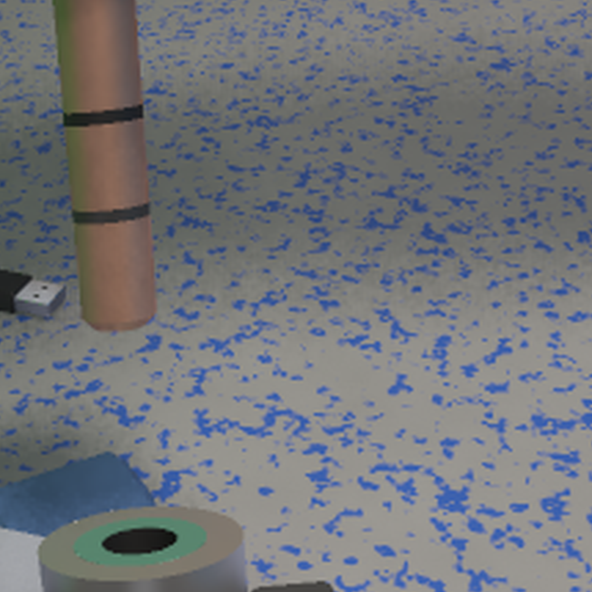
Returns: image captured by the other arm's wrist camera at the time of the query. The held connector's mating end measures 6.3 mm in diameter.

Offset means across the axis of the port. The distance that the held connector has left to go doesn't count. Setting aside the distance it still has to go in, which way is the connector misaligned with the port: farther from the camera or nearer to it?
Farther
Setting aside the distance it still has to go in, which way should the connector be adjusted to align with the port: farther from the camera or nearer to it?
Nearer
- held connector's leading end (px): (120, 325)
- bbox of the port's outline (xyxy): [102, 527, 177, 555]
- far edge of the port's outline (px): (138, 528)
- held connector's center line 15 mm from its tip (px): (105, 140)
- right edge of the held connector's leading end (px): (146, 323)
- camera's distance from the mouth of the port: 11.6 cm
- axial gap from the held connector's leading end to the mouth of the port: 19.0 mm
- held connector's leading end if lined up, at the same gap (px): (119, 328)
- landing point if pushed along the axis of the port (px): (140, 536)
